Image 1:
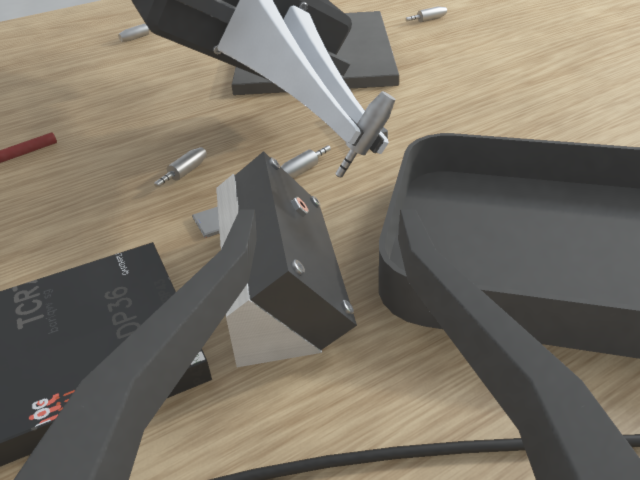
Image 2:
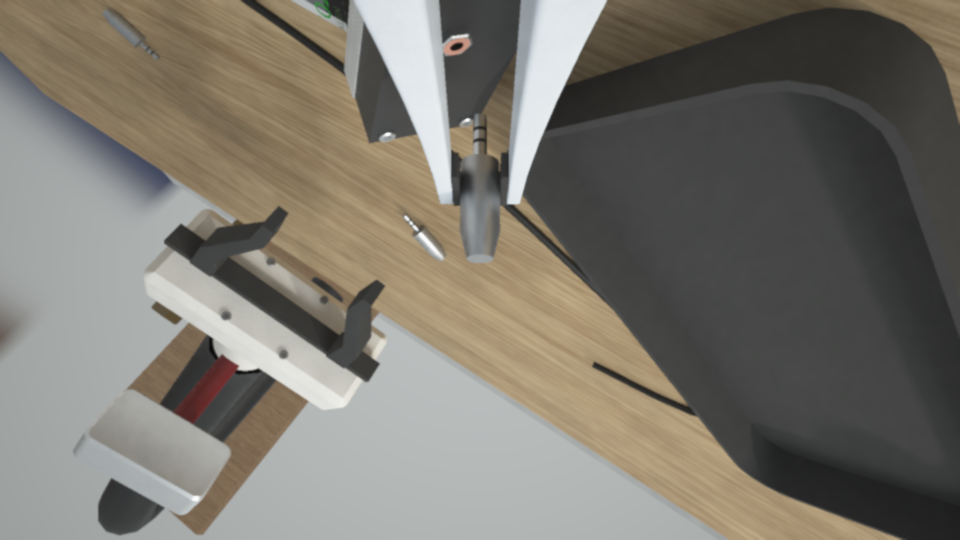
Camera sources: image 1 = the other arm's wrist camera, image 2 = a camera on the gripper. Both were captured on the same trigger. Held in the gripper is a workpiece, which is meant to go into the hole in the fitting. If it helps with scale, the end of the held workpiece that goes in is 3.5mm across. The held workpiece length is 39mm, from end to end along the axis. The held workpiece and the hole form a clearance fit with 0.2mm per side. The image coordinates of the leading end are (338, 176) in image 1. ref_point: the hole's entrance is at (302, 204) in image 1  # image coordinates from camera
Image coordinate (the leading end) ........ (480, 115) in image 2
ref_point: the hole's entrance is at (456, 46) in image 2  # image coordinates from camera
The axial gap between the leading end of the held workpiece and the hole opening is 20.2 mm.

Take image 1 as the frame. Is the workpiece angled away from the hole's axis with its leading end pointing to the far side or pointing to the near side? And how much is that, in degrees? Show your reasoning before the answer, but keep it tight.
If it were straight, the workpiece would be seen about 79° from end-on
It's seen about 72° from end-on
Its tail end leans 79 - 72 = 7° to the near side, so its leading end points to the far side
=> Far side, 7°
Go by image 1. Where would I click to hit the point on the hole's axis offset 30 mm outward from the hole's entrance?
(356, 162)
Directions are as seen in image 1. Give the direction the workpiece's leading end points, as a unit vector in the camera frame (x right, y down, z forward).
[-0.50, 0.77, 0.40]
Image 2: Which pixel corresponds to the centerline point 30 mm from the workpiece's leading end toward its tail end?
(480, 222)
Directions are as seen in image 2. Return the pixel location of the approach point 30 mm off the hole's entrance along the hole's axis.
(492, 149)
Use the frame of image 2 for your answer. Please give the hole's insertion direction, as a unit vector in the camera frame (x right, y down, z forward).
[-0.31, -0.94, 0.14]
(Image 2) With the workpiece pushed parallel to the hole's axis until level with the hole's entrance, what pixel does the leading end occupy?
(456, 46)
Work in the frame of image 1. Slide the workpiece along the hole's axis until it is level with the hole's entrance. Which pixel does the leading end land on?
(302, 204)
